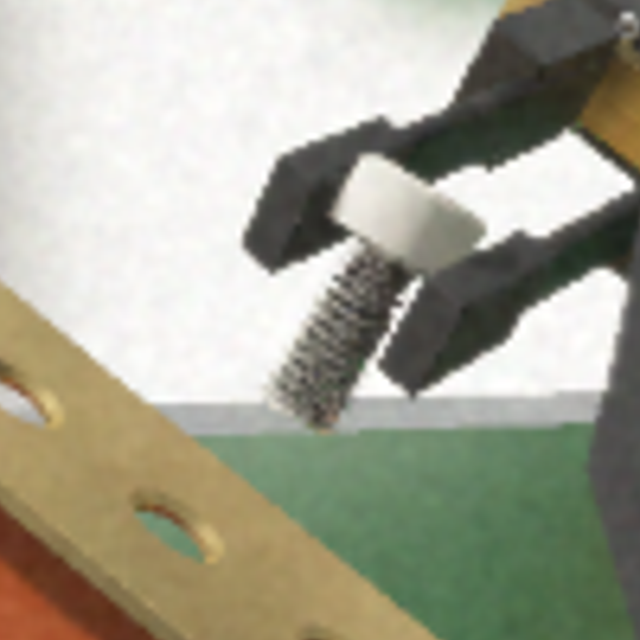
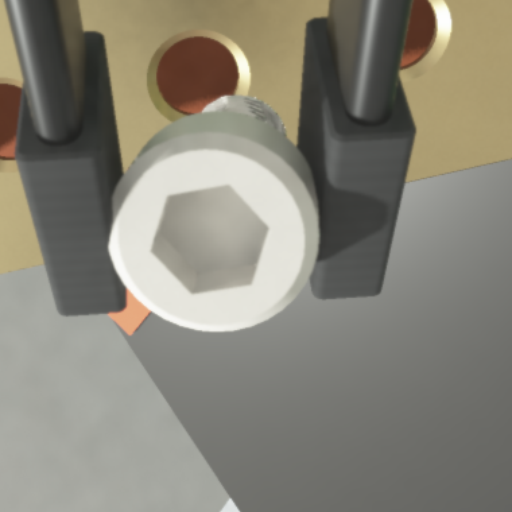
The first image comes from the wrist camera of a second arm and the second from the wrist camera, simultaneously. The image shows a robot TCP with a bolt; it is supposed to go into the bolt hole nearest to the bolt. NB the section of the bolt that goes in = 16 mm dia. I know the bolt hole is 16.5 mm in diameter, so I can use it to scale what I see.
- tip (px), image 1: [295, 414]
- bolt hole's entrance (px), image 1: [177, 525]
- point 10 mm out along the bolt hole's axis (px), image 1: [207, 484]
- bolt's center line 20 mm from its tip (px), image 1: [353, 315]
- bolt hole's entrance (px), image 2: [198, 80]
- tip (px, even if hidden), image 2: [240, 140]
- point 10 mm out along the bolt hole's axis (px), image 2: [200, 97]
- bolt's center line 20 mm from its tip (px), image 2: [229, 176]
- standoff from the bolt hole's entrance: 31 mm
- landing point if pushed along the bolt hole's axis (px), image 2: [226, 80]
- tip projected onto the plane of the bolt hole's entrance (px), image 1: [197, 545]
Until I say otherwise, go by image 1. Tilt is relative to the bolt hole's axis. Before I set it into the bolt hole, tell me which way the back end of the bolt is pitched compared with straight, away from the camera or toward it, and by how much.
Away from the camera by 10°
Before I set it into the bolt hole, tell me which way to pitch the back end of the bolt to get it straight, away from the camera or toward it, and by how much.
Toward the camera by 10°
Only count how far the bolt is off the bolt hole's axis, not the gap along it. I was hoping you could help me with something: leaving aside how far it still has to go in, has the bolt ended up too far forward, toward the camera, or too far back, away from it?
forward
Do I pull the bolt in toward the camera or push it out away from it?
Push it out away from the camera, 2 mm.
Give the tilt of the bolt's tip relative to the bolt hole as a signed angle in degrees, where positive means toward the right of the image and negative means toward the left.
+6°
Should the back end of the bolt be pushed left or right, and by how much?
Right, 6°
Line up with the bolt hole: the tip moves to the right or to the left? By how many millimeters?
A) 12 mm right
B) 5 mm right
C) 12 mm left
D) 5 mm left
D
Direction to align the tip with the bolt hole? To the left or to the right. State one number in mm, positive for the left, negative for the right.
5
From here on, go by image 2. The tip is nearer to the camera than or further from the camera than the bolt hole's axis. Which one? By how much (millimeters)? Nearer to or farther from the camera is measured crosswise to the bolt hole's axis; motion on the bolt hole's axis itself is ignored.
1 mm further
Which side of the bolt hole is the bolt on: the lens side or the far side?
the far side
